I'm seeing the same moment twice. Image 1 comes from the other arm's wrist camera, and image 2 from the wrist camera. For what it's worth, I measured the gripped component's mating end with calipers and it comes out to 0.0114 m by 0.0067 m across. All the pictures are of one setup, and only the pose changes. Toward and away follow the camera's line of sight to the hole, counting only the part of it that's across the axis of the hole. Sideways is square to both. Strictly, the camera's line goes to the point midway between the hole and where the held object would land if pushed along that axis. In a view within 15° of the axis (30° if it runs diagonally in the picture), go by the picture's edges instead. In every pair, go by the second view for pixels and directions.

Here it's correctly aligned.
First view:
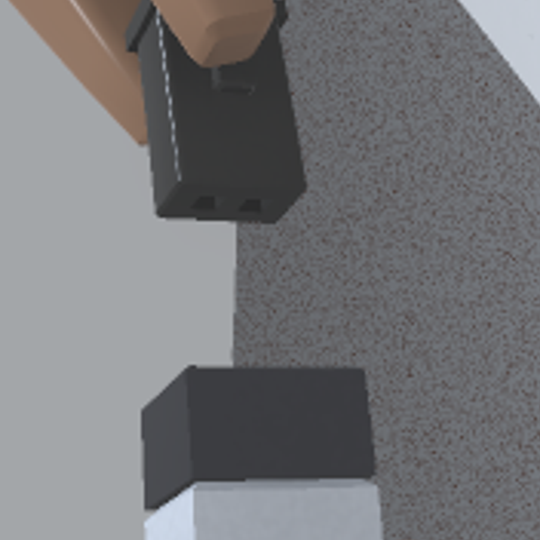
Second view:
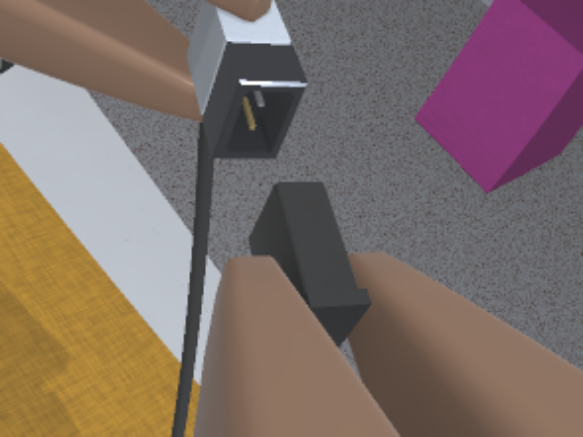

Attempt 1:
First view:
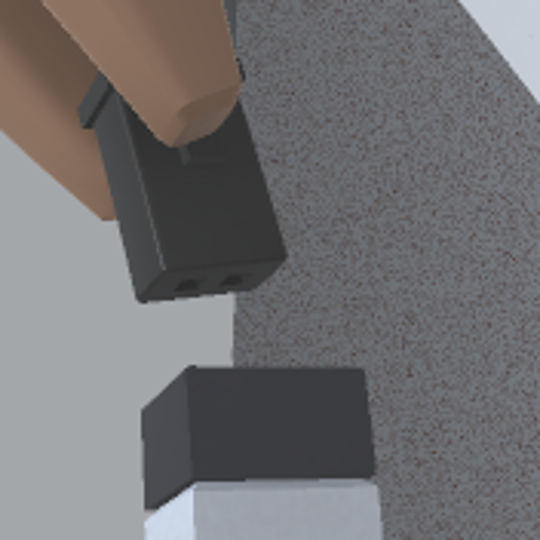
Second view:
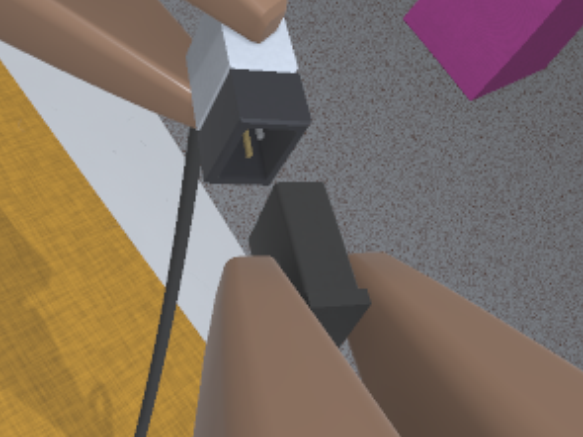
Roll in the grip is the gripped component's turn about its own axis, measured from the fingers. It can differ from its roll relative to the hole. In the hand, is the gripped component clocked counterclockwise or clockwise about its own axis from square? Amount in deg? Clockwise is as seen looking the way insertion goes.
0°
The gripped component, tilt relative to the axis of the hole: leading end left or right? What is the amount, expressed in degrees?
4° left
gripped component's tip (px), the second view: [285, 211]
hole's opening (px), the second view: [256, 156]

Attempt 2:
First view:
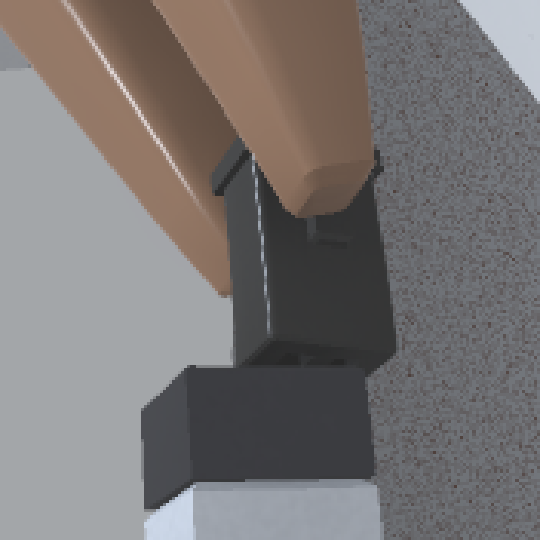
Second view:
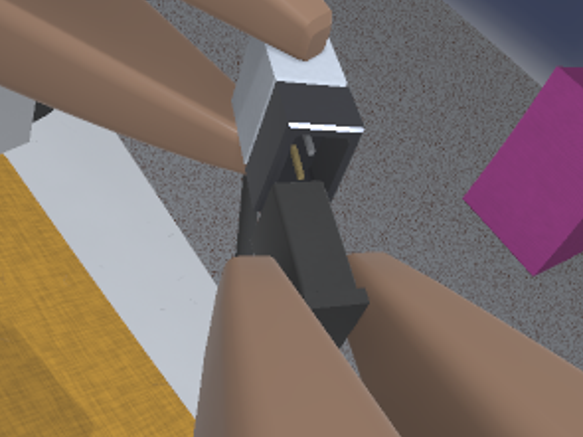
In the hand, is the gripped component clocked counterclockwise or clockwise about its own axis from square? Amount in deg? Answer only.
3° counterclockwise
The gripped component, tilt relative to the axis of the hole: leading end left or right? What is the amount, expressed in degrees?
2° left
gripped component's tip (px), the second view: [285, 211]
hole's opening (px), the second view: [308, 174]

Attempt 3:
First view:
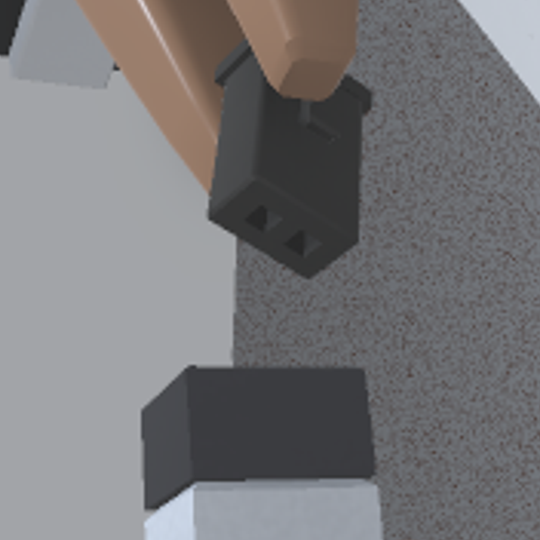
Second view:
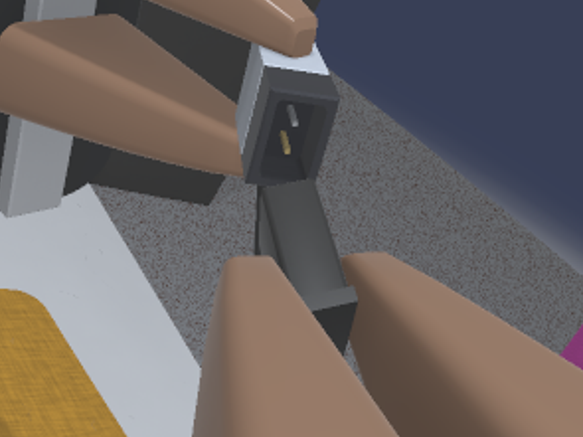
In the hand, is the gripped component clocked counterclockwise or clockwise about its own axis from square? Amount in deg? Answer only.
17° counterclockwise
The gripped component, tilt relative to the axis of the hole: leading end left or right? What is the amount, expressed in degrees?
3° left
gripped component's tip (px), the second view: [285, 211]
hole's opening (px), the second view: [292, 142]

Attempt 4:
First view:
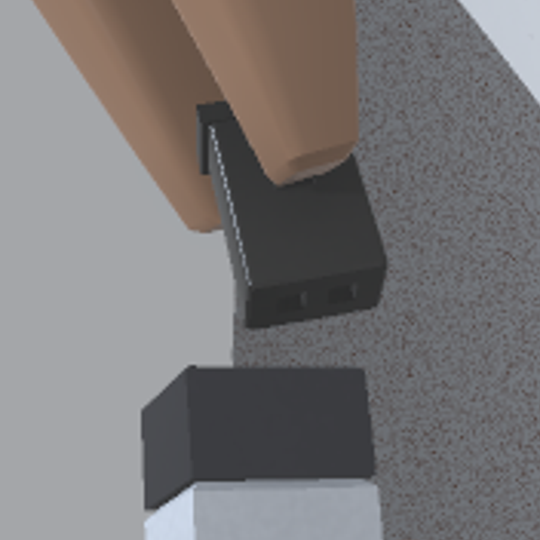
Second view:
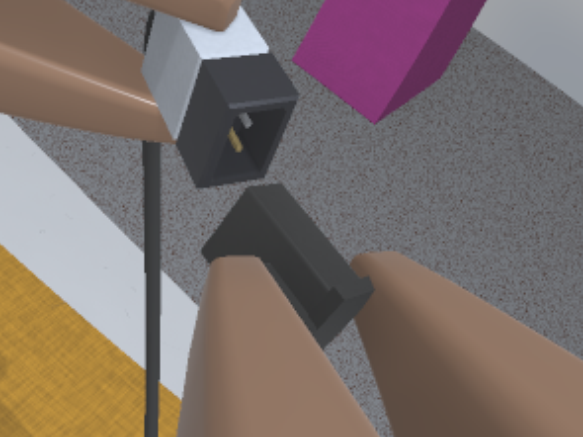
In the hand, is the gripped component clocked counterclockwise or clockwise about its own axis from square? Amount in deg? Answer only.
19° clockwise
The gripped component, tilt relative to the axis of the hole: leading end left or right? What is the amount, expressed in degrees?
10° left
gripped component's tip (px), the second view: [240, 217]
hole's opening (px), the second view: [248, 145]
